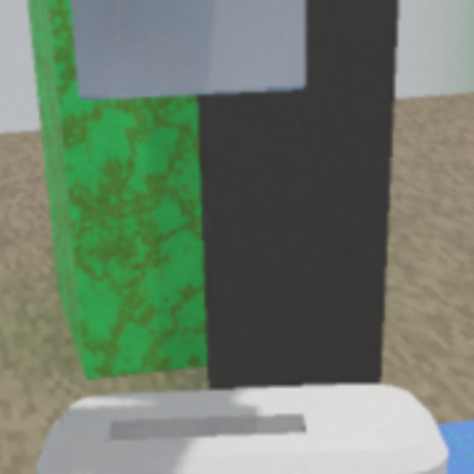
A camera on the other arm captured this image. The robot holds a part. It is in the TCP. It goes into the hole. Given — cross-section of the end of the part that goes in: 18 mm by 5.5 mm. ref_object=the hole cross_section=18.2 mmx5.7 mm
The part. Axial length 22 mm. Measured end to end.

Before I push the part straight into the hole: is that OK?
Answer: Yes. It's lined up and straight, so slide it straight in.

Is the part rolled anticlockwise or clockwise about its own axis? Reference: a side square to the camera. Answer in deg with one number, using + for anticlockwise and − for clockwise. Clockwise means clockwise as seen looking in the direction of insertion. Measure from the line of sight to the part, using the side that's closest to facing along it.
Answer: -1.6
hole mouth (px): (206, 426)
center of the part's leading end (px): (192, 92)
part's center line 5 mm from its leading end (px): (189, 23)
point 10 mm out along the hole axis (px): (202, 318)
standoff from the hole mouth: 28.4 mm
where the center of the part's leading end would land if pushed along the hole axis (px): (206, 426)
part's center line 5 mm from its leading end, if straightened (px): (189, 23)
